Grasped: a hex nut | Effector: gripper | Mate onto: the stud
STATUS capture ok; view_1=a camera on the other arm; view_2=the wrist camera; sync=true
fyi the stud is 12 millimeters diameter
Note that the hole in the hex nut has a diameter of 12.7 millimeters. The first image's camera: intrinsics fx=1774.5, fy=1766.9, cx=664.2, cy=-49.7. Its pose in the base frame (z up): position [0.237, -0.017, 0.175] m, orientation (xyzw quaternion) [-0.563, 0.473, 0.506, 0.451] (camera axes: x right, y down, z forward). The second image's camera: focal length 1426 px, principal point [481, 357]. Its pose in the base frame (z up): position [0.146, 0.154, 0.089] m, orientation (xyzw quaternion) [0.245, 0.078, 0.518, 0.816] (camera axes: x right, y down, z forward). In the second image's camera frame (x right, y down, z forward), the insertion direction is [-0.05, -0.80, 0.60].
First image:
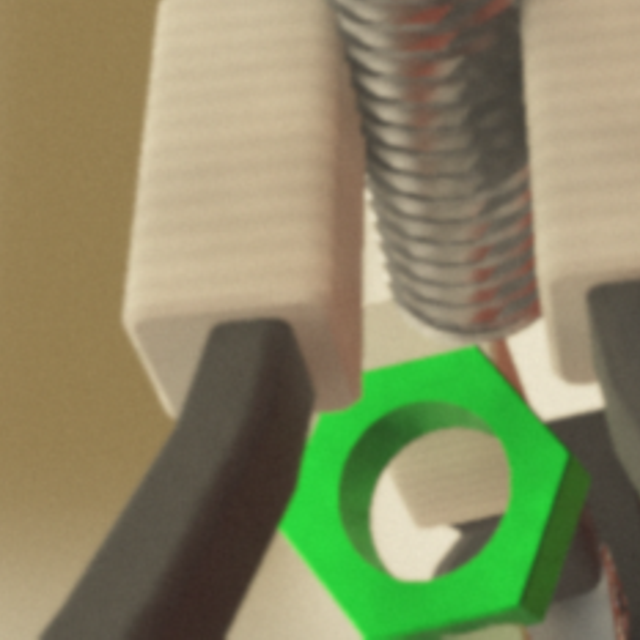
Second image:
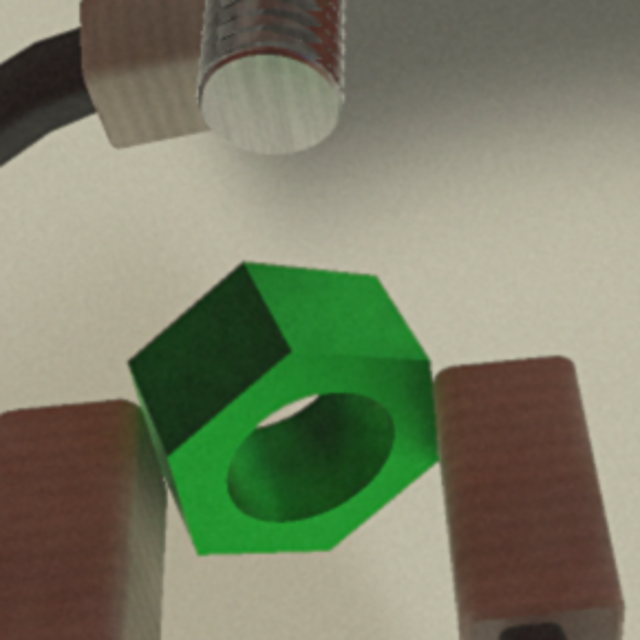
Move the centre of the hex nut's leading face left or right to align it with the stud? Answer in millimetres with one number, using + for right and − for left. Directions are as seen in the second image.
-1
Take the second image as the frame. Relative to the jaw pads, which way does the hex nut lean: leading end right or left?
Left
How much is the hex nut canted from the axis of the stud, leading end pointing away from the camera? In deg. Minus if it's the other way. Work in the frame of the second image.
11
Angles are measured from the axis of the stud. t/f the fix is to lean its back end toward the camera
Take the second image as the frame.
false
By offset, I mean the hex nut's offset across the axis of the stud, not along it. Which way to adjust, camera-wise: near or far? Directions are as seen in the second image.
Near.
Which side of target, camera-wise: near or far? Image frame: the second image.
Far.
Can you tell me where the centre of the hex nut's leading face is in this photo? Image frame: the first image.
[423, 488]
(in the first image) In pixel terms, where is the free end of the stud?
[479, 277]
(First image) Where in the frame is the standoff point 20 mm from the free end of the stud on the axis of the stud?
[511, 457]
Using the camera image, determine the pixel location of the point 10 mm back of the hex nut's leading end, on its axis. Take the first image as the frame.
[451, 510]
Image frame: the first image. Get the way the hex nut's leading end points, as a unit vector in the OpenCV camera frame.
[-0.10, -0.44, -0.89]
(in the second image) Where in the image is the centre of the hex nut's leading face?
[264, 366]
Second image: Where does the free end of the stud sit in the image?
[270, 106]
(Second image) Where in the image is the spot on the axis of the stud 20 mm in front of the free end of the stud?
[259, 299]
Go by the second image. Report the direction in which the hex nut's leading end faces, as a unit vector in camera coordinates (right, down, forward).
[-0.43, -0.64, 0.63]
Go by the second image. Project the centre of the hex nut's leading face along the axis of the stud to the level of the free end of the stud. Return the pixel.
[274, 164]
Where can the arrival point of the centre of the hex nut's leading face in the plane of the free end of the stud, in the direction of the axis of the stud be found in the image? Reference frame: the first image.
[378, 299]
